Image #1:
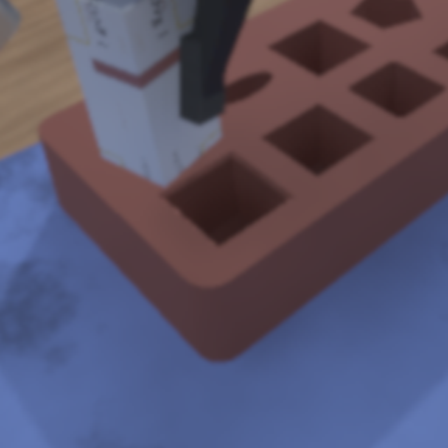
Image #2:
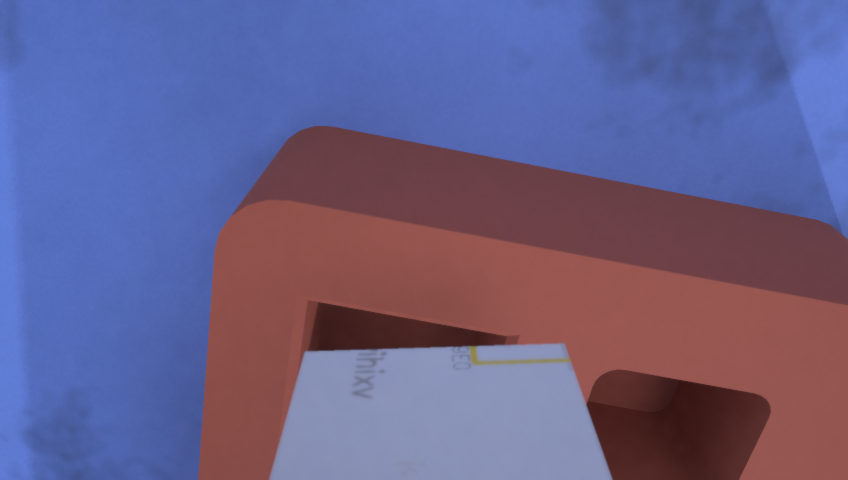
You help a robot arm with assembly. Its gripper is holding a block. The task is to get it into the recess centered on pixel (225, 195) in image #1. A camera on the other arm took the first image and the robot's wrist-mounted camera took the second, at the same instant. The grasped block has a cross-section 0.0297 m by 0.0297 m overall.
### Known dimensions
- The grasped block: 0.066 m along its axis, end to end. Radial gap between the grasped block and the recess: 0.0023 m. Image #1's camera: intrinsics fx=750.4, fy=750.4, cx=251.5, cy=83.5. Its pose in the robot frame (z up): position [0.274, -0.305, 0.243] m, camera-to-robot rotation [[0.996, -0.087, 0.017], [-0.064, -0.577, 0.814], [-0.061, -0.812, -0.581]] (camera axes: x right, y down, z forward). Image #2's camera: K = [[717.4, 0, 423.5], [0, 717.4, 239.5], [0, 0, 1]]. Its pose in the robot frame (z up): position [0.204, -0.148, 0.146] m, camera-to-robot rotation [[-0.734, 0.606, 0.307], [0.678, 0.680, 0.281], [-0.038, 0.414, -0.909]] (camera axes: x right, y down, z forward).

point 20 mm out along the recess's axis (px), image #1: [221, 156]
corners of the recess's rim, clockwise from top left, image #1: [163, 195], [232, 154], [289, 196], [218, 243]
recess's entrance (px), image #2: [390, 405]
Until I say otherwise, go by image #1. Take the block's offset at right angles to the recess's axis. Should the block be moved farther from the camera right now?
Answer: Yes
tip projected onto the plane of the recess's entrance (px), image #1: [174, 215]
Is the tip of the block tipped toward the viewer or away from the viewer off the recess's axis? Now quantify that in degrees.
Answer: 1° toward
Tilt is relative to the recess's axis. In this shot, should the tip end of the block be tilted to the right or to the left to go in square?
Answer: It should be tilted to the left.
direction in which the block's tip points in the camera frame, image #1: [0.11, 0.81, 0.57]
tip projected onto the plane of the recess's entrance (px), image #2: [441, 312]
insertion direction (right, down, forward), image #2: [0.04, -0.41, 0.91]
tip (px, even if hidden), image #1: [162, 147]
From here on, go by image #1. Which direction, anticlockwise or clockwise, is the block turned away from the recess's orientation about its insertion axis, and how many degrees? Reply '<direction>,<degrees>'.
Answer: anticlockwise,13
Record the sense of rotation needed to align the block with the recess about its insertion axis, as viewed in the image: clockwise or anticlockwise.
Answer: clockwise
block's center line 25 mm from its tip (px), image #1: [149, 89]
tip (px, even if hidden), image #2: [437, 448]
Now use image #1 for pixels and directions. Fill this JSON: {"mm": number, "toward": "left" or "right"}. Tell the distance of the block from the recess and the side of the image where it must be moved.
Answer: {"mm": 20, "toward": "right"}
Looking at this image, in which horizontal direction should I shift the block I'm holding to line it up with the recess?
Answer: To the right.
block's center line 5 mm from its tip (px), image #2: [438, 476]
